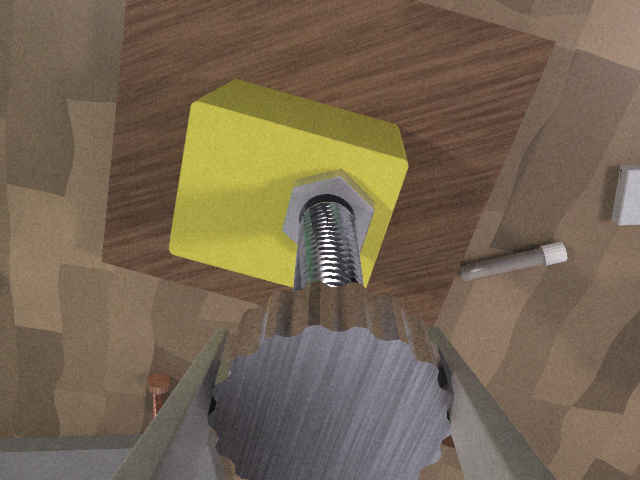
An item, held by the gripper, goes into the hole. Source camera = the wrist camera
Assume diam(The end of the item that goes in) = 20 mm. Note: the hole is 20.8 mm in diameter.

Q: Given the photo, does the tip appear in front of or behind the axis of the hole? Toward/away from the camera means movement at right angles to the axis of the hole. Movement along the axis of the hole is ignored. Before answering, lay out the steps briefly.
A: Tip at [327, 226], hole at [327, 221]
Gap along the axis ≈ 8.9 mm
Pushed straight in, it lands at [329, 217]
Its miss has a component of 4.2 px toward the viewer
Scale that way ≈ 2.54 px/mm
Offset = 4.2 / 2.54 = 1.7 mm
So: in front
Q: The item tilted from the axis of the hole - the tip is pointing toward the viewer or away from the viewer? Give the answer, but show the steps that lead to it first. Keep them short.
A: If it were straight, the item would be seen about 23° from end-on
It's seen about 25° from end-on
Its tail end leans 25 - 23 = 2° away from the viewer, so its tip points toward the viewer
So: toward
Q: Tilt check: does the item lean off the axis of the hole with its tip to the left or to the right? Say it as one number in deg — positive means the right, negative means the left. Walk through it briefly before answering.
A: Tip at [327, 226]
50 mm back along its center line: [328, 308]
If it were straight, that would be at [314, 300]
The difference has a component of 15.8 px to the right
At about 3.81 px/mm, that's 15.8 / 3.81 = 4.1 mm
Its tail end leans asin(4.1 / 50) = 5° that way, so its tip points to the left
So: -5
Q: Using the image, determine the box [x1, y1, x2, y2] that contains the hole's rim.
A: [299, 194, 355, 246]
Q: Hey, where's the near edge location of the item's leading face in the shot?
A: [332, 202]
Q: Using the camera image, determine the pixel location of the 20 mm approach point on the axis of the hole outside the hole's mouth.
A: [323, 243]
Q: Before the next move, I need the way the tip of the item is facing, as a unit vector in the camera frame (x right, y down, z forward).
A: [0.01, -0.45, 0.89]
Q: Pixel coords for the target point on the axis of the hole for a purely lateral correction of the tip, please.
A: [325, 230]
